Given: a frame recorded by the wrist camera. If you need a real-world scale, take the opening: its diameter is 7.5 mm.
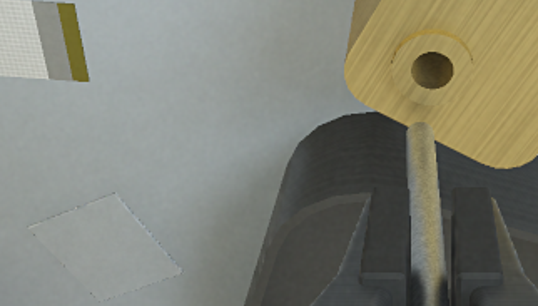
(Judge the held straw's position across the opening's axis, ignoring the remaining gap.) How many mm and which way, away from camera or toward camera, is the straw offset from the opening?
11 mm away from the camera.
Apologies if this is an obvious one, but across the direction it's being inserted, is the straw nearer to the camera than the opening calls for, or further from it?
further
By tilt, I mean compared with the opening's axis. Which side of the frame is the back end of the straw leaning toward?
Right
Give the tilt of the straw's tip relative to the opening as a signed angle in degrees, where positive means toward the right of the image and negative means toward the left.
-1.8°
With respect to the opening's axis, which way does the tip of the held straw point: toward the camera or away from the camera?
away
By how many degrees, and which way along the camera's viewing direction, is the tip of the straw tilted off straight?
10.7° away from the camera
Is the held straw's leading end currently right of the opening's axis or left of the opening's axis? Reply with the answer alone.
left
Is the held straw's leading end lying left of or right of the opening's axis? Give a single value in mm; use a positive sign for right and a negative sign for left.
-2
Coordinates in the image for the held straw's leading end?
[420, 134]
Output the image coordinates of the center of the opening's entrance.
[432, 70]
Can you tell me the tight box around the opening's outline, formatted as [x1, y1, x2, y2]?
[411, 51, 453, 89]
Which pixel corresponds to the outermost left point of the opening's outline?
[411, 70]
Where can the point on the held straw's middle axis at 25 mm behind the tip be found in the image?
[423, 198]
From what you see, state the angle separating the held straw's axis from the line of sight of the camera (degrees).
23.4°
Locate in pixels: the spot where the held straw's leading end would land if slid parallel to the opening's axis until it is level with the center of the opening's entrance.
[420, 125]
